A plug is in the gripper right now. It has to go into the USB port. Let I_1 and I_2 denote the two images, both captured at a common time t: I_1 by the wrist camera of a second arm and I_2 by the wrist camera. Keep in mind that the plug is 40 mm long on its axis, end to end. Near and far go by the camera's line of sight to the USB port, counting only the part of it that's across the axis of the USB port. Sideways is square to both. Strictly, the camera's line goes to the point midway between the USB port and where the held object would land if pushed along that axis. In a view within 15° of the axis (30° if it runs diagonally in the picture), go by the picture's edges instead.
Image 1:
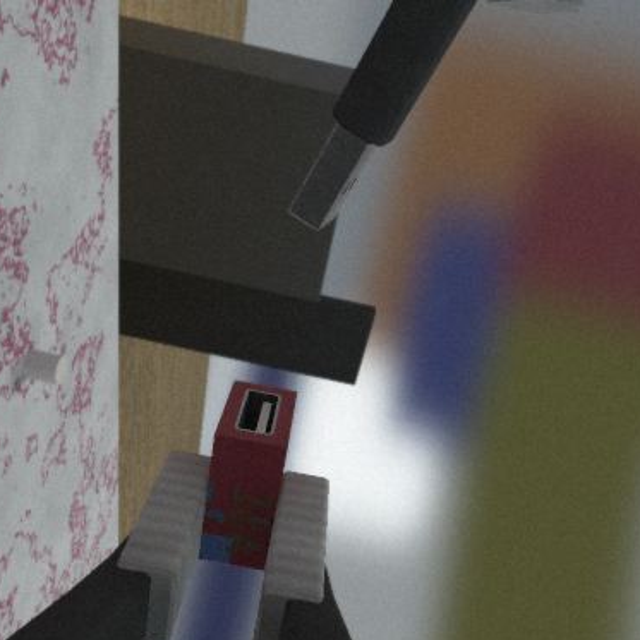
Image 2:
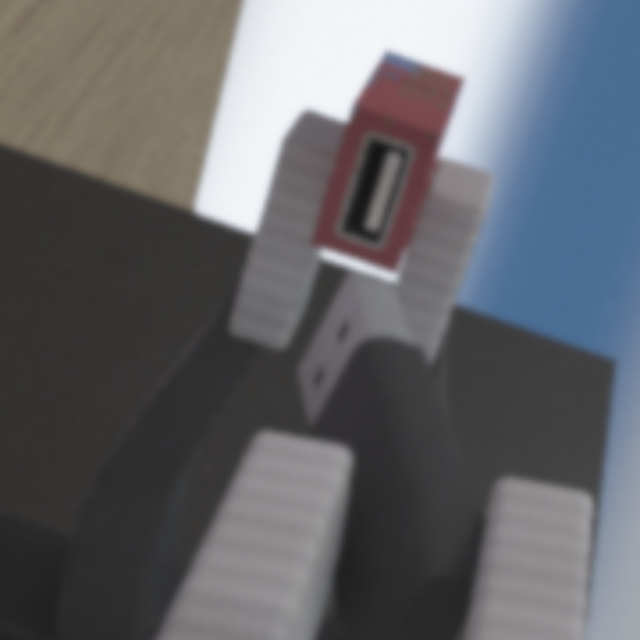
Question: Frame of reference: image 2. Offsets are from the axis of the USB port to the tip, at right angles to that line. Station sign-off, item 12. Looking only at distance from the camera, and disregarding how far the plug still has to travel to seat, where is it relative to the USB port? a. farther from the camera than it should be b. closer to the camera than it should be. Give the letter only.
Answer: a
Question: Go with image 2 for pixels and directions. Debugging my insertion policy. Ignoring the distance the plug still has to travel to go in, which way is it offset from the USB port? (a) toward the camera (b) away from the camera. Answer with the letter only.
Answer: b
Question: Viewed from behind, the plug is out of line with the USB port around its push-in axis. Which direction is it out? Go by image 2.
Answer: Clockwise
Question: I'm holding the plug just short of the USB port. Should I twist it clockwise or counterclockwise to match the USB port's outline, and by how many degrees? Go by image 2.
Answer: Counterclockwise, 9 degrees.
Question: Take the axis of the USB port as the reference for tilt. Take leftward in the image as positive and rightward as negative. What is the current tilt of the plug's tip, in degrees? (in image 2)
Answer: 20°
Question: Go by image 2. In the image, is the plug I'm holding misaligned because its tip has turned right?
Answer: No
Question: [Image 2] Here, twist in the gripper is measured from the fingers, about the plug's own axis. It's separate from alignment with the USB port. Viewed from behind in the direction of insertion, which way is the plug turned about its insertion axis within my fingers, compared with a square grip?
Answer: Clockwise
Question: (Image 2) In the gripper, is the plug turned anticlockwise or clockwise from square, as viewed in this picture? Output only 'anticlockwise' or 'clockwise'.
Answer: clockwise
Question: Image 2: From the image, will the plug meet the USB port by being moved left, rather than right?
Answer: Yes
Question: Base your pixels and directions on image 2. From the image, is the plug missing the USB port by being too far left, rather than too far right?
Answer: No
